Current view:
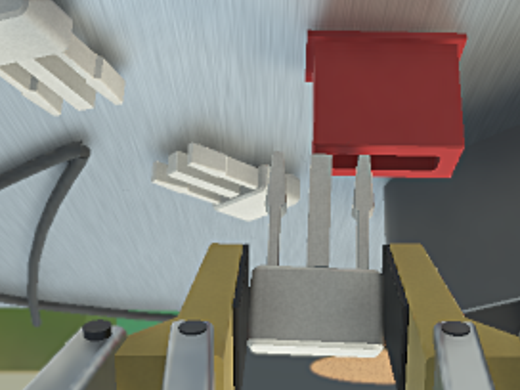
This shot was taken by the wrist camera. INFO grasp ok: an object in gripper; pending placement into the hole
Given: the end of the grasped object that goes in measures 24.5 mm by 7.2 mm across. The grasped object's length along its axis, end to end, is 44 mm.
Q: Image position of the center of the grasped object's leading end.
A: [320, 159]
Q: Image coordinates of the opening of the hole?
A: [385, 162]
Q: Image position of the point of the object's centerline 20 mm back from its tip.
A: [318, 241]
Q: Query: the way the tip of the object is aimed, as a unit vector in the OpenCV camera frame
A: [0.04, -0.92, 0.38]
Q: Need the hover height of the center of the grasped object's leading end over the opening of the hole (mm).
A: 2.8
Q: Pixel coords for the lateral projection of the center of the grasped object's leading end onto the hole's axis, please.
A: [385, 173]
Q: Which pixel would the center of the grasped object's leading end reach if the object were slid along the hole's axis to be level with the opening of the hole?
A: [321, 149]
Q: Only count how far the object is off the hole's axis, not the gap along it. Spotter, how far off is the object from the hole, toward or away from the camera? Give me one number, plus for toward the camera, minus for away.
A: +8.2 mm
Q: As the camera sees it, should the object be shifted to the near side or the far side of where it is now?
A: the far side
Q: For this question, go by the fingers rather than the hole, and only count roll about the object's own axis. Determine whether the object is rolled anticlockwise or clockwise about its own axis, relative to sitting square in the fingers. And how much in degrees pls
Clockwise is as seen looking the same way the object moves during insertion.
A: 0 deg
